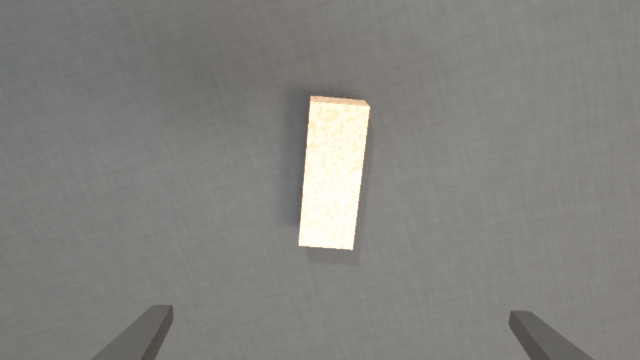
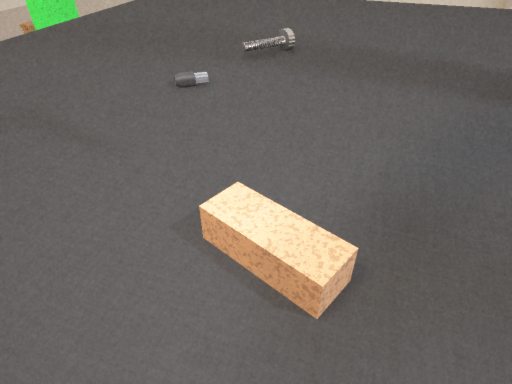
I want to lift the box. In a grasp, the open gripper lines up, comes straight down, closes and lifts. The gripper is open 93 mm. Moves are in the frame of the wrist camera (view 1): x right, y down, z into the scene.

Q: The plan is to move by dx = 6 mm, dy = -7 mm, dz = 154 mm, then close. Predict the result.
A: It's held firmly, and lifts cleanly.

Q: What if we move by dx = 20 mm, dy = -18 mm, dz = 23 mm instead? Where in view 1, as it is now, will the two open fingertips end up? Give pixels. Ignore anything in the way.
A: (257, 236) and (540, 242)

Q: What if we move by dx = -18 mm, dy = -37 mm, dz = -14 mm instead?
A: (78, 176) and (459, 184)

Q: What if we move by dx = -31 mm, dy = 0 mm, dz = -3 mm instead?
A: (54, 314) and (400, 319)

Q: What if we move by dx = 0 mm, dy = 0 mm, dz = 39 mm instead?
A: (207, 279) and (462, 284)

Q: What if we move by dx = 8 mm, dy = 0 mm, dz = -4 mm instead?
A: (196, 316) and (544, 321)
